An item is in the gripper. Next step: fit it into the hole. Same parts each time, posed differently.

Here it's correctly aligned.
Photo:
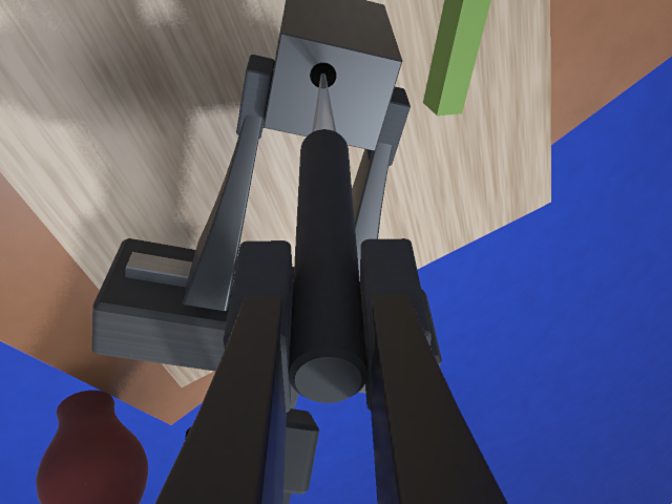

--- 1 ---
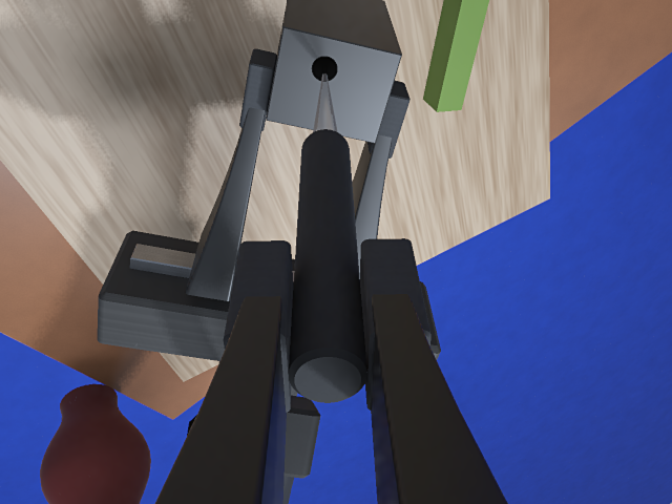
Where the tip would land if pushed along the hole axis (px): (324, 69)

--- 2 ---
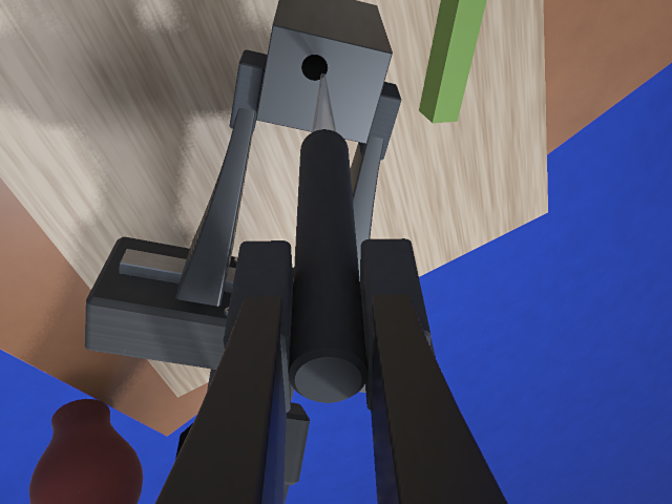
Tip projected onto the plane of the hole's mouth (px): (323, 71)

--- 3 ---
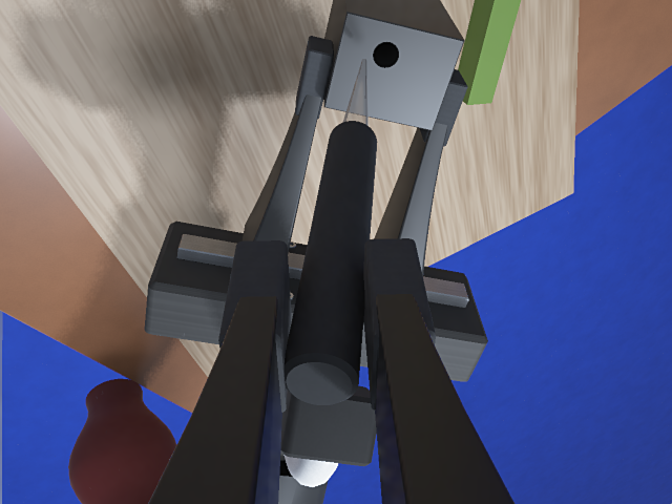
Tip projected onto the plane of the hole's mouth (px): (362, 53)

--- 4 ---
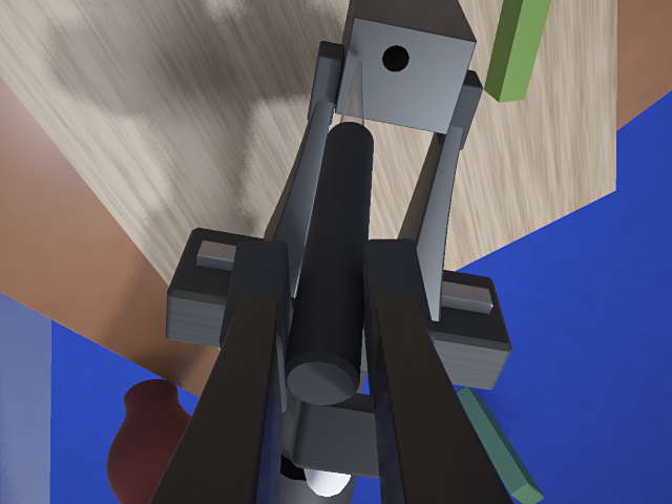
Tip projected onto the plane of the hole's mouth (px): (359, 59)

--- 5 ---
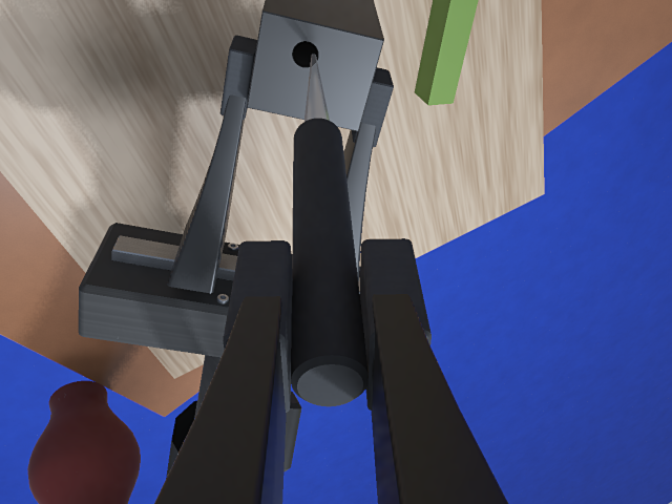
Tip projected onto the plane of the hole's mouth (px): (313, 51)
